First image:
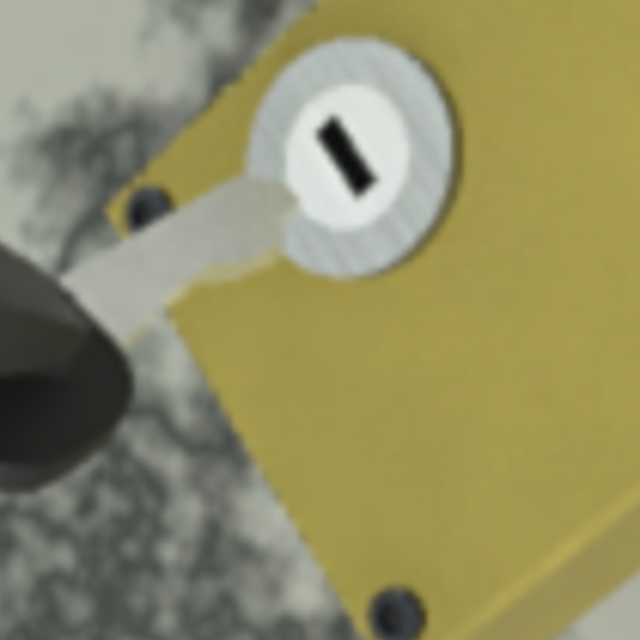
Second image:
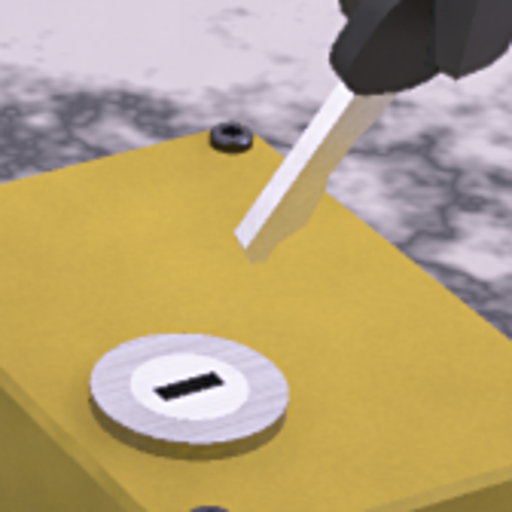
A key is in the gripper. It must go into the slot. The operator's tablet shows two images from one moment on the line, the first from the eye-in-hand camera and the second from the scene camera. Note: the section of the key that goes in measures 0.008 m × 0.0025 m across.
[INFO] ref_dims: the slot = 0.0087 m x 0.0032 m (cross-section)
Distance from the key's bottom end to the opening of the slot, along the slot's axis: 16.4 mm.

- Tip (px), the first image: (288,201)
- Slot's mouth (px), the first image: (346,157)
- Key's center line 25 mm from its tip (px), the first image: (106,309)
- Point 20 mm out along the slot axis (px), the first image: (230,135)
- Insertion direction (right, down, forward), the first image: [0.35, 0.00, 0.94]
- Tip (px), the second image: (252,254)
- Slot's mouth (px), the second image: (189,386)
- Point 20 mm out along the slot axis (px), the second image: (201,241)
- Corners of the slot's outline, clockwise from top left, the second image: (150,389), (213,371), (227,384), (165,402)
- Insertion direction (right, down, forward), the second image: [-0.01, 0.82, 0.57]
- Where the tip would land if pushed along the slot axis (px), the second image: (240,373)
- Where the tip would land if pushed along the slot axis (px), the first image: (380,214)
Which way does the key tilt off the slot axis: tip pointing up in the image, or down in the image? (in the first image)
Up
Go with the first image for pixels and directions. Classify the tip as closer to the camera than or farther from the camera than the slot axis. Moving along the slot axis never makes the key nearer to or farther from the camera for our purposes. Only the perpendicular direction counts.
Closer
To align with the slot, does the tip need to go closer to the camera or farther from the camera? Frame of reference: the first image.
Farther
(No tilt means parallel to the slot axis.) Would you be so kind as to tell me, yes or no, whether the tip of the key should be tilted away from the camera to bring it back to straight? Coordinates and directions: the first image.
Yes
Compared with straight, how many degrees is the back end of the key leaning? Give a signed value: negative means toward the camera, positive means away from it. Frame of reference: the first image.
+2°
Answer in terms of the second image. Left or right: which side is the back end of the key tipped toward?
Right
